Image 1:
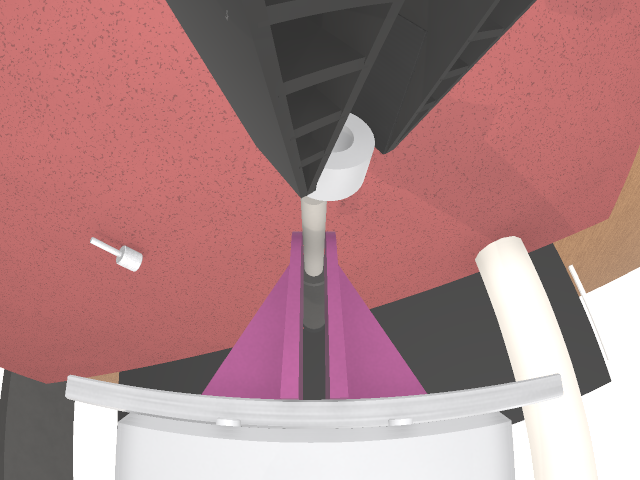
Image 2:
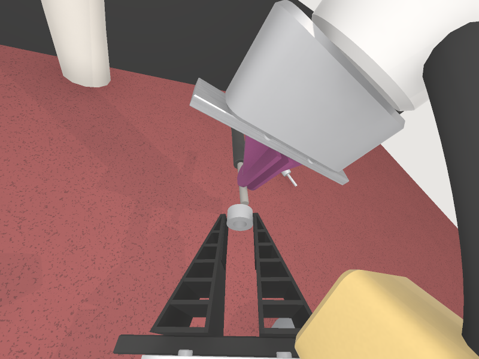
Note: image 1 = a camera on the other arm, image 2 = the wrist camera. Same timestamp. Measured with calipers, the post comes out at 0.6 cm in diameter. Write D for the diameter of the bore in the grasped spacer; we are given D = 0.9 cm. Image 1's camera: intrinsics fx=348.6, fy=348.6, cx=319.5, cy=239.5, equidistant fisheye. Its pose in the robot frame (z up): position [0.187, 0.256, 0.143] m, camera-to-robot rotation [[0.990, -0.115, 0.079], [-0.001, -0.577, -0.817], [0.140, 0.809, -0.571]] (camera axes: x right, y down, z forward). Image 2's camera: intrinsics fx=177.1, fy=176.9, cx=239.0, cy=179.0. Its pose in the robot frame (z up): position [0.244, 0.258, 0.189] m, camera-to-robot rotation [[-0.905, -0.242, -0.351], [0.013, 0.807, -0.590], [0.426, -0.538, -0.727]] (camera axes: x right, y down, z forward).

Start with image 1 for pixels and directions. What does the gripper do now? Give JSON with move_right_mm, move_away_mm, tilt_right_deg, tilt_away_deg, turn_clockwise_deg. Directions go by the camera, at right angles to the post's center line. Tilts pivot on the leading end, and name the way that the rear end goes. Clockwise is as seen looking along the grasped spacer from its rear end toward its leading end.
{"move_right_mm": -2.4, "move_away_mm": -2.9, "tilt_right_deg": -5, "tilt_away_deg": -1, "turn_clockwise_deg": 0}
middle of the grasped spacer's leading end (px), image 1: (325, 169)
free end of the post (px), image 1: (313, 193)
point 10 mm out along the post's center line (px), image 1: (313, 164)
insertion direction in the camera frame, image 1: [-0.02, 0.48, 0.88]
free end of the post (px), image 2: (244, 203)
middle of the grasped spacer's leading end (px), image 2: (240, 211)
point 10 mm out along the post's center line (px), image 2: (245, 216)
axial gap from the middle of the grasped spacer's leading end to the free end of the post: 5 mm
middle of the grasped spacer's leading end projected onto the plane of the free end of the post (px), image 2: (239, 204)
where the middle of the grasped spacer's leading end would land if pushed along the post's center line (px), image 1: (324, 183)

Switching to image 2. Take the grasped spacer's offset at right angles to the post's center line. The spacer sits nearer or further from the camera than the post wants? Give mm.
Further, 1 mm.

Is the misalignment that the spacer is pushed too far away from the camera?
Yes
